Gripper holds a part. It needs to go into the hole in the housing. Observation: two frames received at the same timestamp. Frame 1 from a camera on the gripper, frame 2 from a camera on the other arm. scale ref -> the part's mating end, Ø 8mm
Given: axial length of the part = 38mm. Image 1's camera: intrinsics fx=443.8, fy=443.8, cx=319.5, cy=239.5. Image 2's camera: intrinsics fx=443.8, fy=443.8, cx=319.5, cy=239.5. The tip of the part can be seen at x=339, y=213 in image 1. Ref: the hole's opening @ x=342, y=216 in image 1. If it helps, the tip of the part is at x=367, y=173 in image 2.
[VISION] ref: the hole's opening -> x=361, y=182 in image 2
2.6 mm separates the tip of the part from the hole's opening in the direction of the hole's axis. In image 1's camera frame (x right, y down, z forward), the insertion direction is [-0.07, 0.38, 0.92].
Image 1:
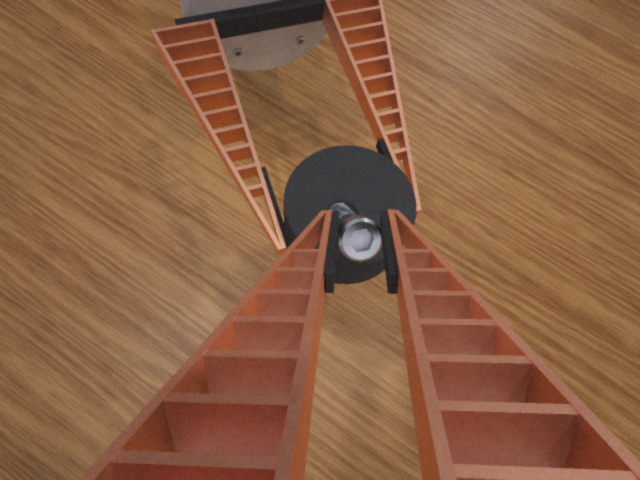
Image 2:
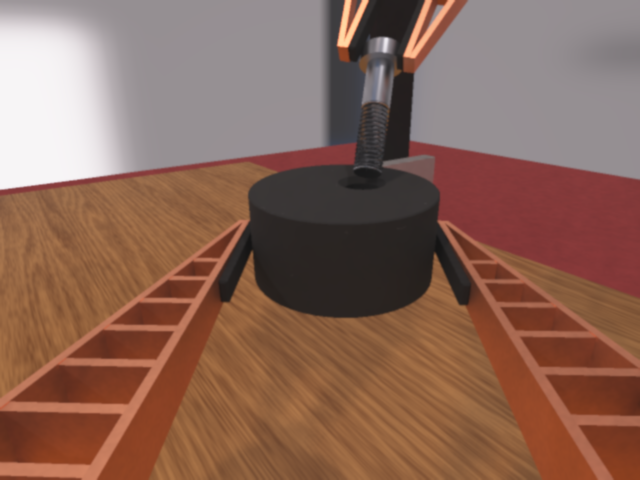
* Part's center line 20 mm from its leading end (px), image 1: x=349, y=226
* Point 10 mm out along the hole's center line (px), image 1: x=345, y=204
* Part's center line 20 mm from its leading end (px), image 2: x=375, y=105
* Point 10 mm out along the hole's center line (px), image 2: x=362, y=145
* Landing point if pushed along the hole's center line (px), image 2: x=366, y=182
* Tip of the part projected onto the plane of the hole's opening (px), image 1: x=338, y=216
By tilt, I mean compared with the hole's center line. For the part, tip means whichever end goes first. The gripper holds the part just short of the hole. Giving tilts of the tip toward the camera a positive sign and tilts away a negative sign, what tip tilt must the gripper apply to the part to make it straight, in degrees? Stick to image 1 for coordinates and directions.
+35°
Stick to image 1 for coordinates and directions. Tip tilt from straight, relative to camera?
35° away from the camera.
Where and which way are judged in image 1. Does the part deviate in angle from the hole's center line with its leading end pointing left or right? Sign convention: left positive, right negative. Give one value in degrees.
12
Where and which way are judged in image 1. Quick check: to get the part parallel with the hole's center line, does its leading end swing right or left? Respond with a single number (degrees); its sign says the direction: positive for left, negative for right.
-12
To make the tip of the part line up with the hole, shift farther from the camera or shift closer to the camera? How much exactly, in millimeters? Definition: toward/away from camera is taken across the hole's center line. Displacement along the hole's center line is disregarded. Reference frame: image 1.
0.4 mm farther
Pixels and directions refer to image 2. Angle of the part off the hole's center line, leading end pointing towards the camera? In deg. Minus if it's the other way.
37
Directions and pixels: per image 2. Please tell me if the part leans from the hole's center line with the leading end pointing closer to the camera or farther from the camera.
Closer
